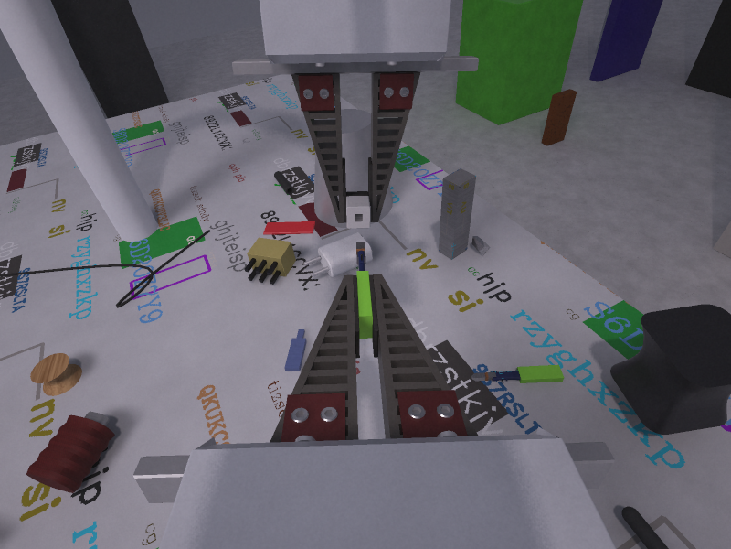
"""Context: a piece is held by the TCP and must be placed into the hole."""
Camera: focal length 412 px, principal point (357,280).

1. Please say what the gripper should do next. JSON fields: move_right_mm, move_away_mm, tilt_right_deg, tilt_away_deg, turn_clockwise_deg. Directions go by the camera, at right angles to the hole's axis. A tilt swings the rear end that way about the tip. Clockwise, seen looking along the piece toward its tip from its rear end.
{"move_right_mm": 0.0, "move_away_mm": 0.0, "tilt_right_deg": 0, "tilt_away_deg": 0, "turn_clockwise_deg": 0}
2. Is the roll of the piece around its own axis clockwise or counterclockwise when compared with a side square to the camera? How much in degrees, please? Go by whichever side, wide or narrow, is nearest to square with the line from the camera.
Unclear from this view: somewhere between 26° clockwise and 9° counterclockwise. I'd look again from closer, or from another side.
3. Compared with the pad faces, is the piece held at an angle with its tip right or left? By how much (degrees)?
0°
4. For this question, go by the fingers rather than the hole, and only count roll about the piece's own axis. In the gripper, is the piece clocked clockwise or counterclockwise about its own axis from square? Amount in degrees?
Hard to tell from this view: somewhere between 12° clockwise and 24° counterclockwise. A closer look or another angle would help.
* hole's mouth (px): (358,217)
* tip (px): (360,243)
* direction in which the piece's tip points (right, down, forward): [-0.03, -0.57, 0.82]
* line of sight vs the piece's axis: 30°
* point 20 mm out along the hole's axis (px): (359,234)
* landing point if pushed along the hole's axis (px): (358,217)
